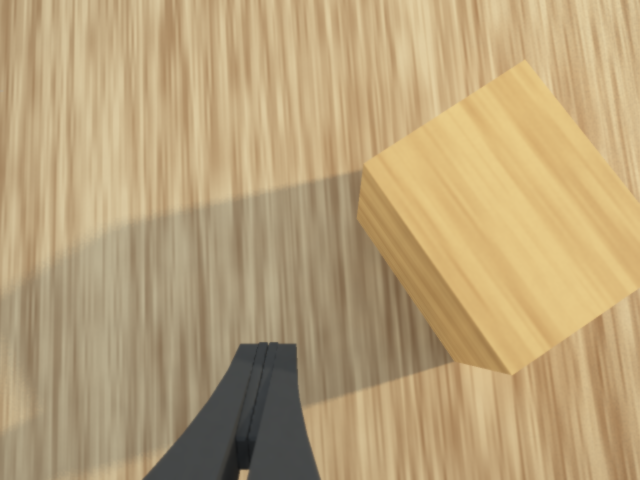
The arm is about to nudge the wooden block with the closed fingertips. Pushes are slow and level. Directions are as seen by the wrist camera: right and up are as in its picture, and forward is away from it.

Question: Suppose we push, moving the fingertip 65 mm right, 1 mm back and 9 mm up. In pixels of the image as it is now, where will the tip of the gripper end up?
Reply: (554, 317)

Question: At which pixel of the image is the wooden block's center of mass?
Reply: (484, 234)

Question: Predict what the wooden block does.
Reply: It slides, and turns counterclockwise by about 40° (seen from above).

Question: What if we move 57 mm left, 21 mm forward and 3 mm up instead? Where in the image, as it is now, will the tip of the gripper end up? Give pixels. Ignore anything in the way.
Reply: (64, 325)
